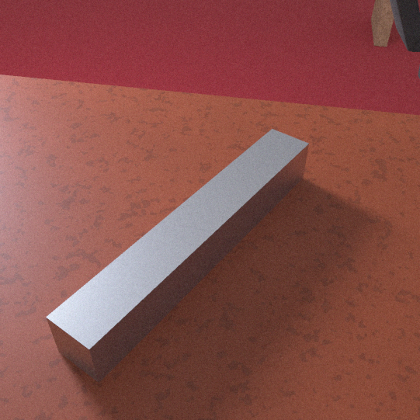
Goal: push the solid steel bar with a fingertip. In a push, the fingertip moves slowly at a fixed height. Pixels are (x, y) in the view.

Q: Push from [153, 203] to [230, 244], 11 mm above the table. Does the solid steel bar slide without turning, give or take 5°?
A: No.
